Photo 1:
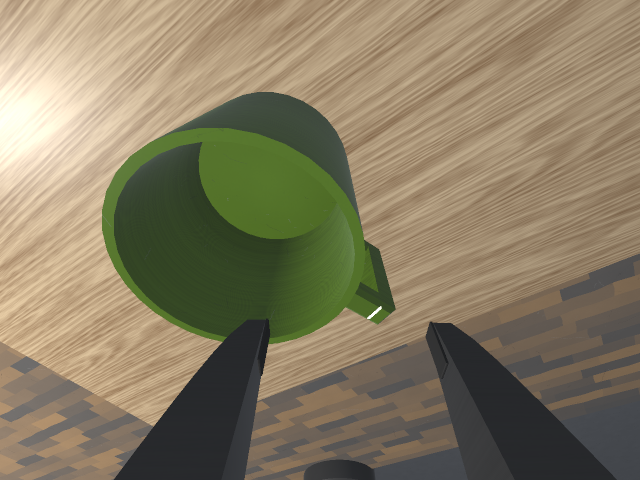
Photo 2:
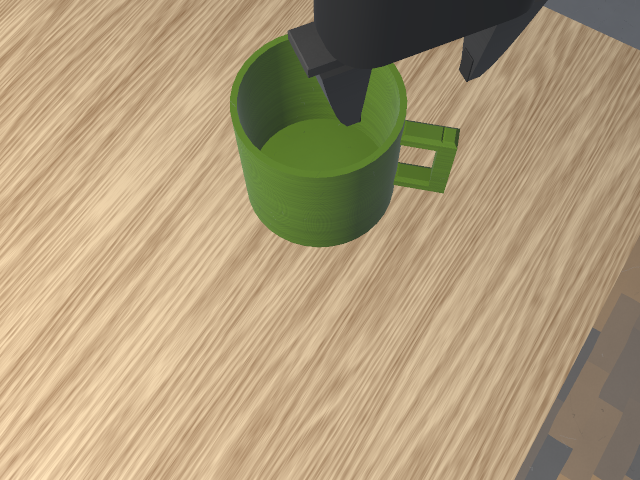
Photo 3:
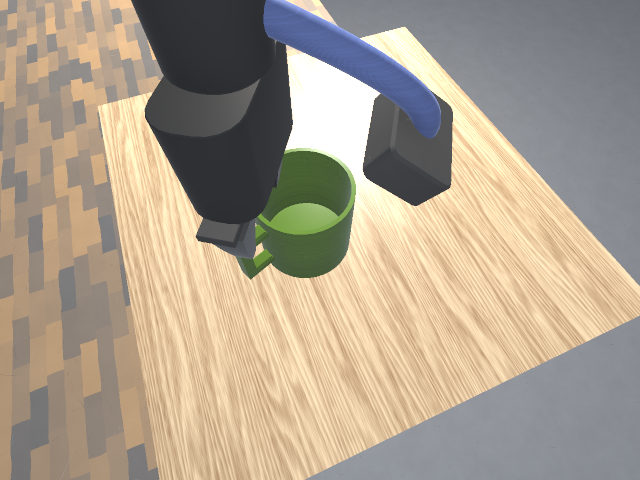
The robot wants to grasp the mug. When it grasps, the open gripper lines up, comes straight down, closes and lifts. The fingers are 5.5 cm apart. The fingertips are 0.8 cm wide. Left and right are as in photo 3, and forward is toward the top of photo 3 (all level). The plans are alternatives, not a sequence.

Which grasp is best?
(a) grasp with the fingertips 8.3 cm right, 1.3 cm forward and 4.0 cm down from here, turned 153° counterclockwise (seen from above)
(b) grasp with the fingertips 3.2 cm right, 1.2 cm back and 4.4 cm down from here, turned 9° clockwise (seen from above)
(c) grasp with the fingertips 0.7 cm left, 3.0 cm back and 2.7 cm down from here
(b)

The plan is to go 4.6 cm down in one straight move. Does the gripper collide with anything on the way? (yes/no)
no

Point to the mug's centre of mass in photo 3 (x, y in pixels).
(299, 223)
